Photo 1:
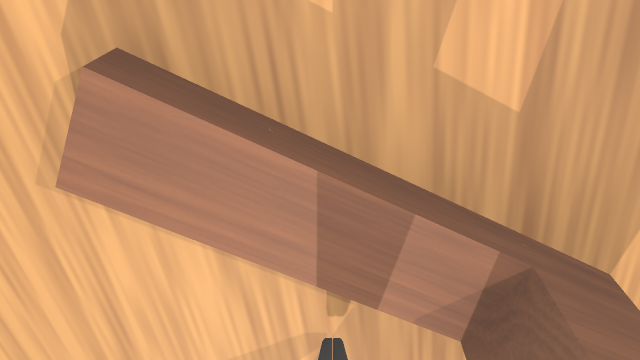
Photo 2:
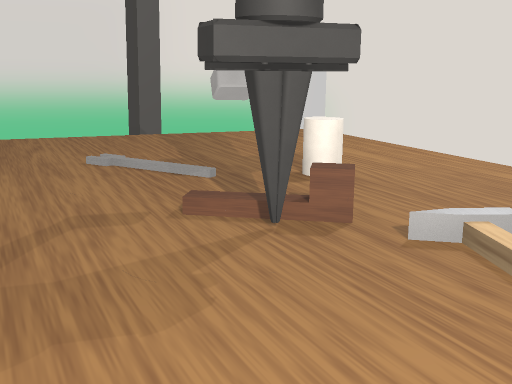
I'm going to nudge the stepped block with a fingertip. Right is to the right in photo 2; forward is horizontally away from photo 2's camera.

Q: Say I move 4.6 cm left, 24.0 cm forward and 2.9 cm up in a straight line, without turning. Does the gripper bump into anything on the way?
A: Yes
